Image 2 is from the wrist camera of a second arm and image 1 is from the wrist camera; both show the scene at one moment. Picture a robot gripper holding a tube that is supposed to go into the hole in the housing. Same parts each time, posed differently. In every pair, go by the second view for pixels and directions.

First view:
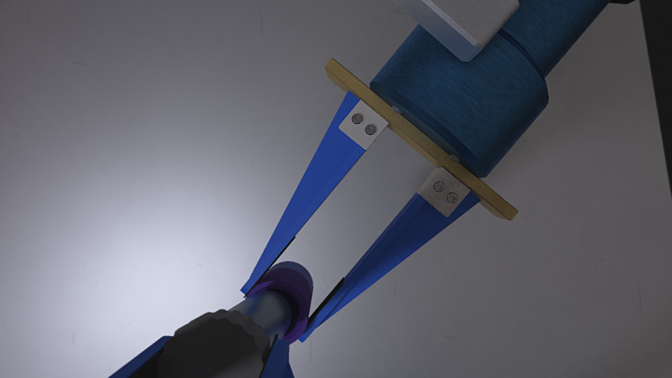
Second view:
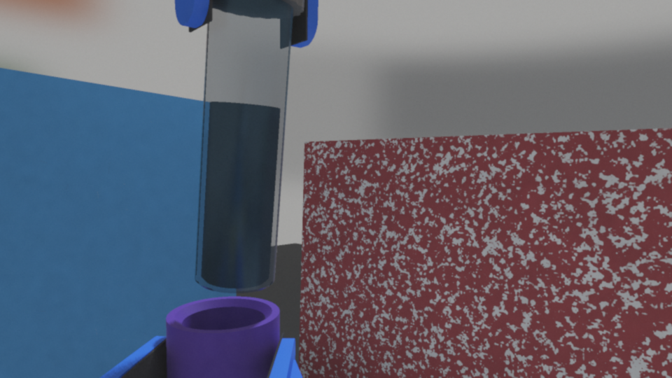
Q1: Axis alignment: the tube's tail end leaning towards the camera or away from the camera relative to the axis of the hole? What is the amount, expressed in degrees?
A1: Towards, 3.6 degrees
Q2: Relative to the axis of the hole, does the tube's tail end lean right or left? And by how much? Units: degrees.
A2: Right, 3.6 degrees
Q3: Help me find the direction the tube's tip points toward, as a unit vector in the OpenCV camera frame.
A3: [-0.08, 0.99, 0.11]

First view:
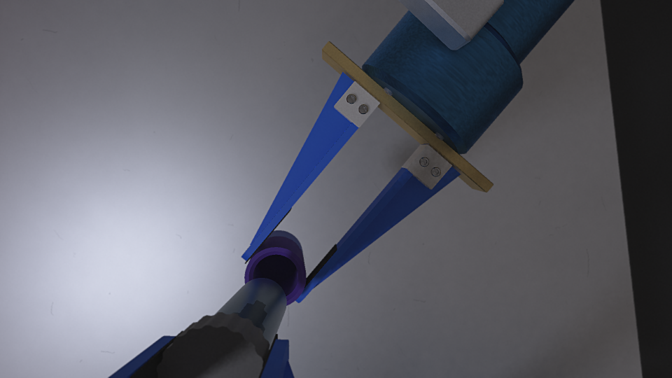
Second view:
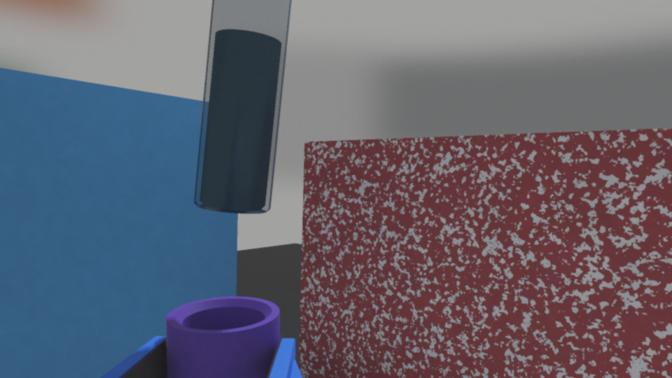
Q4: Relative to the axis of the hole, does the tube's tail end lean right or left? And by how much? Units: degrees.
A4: Right, 5.8 degrees
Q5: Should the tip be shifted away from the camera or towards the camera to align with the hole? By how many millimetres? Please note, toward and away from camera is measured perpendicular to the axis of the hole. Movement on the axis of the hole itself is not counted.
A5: Towards, 6 mm
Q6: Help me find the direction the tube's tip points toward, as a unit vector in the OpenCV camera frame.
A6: [-0.11, 0.99, 0.06]

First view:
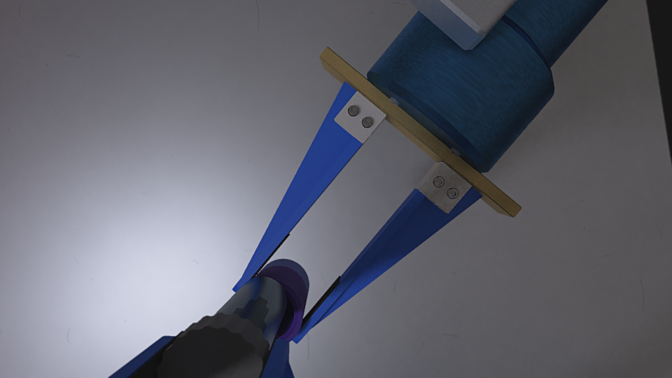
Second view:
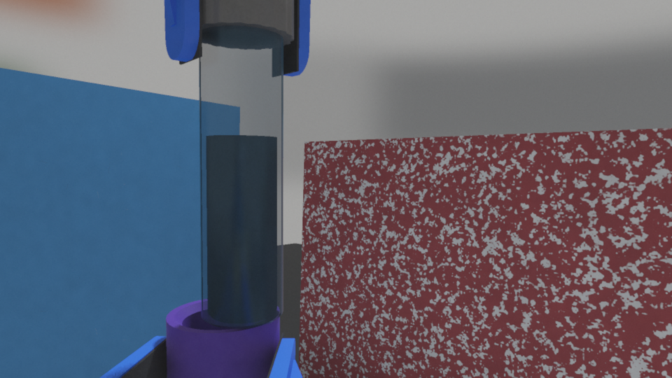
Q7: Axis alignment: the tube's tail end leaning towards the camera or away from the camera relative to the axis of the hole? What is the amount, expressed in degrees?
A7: 0.0 degrees
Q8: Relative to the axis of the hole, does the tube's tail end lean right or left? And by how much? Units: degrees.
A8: Right, 0.1 degrees
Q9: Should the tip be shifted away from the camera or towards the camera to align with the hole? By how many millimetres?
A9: Away, 4 mm
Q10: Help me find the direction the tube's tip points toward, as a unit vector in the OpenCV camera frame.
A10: [-0.01, 1.00, 0.06]
